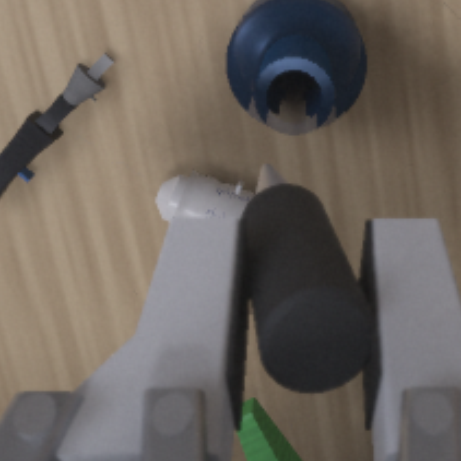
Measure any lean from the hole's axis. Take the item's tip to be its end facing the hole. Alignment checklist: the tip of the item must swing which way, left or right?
right

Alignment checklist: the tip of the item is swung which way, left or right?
left

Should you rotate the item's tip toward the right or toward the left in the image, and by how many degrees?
Toward the right, 9.2°

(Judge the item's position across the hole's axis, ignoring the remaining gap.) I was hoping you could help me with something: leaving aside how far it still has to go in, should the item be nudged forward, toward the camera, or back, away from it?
forward

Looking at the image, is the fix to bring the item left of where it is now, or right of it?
The fix is to bring it right.

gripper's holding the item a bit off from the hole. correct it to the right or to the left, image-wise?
to the right

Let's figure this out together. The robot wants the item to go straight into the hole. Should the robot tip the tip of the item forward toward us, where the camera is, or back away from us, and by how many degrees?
Forward toward us, 1.7 degrees.
